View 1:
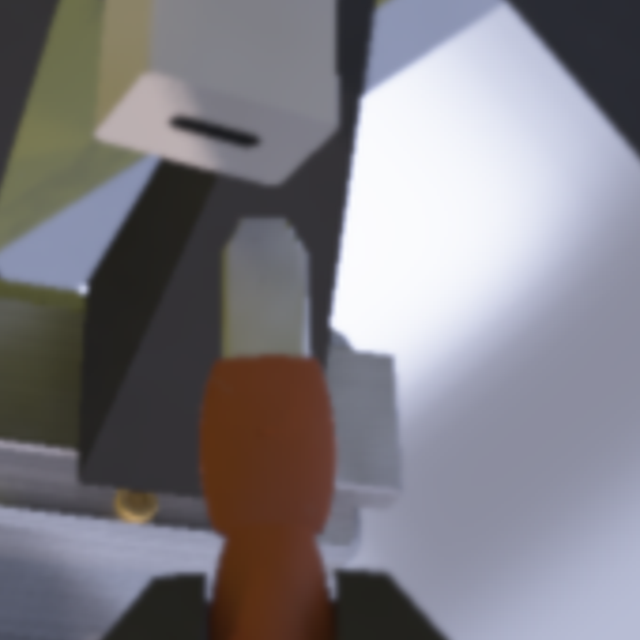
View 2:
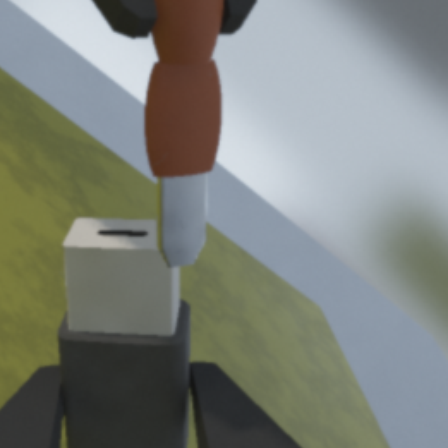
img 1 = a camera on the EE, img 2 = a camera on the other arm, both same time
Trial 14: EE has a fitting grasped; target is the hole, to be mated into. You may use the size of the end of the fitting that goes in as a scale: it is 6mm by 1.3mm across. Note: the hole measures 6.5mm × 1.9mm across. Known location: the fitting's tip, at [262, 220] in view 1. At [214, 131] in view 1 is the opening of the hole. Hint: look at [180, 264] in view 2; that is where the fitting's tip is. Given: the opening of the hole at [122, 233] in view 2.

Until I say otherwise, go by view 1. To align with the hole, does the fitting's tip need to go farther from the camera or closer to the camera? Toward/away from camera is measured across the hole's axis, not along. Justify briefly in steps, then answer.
View 1: leading end at [262, 220], hole at [214, 131]
View 2: leading end at [180, 264], hole at [122, 233]
Let g be the gap along the axis, d the offset away from view 1's camera, and s the offset to the right in view 1
s ≈ 3.4 mm
In view 1 it looks 6.2 mm out along the axis: 0.85 g + 0.52 d - 0.01 s = 6.2
In view 2 it looks -3.9 mm out along the axis: 0.92 g - 0.38 d + 0.11 s = -3.9
Solving: g = 0.2 mm, d = 11.7 mm
Answer: closer
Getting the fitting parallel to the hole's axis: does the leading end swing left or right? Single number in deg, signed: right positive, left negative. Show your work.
Leading end at [262, 220]
20 mm back along its center line: [268, 485]
If it were straight, that would be at [257, 487]
The difference has a component of 10.7 px right
At about 15.25 px/mm, that's 10.7 / 15.25 = 0.7 mm
Its back end leans asin(0.7 / 20) = 2° that way, so its leading end points left
Answer: 2
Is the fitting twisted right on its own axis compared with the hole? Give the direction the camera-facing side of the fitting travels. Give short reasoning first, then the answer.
Across its leading end, its midline runs from [240, 220] to [285, 219]
Matched to the hole, that would run from [242, 215] to [283, 225]
So it's rolled about 27° left
Answer: no
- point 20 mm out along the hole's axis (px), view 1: [204, 417]
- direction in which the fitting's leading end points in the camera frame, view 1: [-0.01, -0.84, 0.54]
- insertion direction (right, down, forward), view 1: [0.03, -0.85, 0.53]
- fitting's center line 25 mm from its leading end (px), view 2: [184, 45]
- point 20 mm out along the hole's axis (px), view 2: [117, 77]
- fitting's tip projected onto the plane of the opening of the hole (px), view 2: [180, 266]
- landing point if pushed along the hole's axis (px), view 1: [262, 217]
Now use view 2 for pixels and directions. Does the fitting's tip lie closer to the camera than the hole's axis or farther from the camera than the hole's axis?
closer
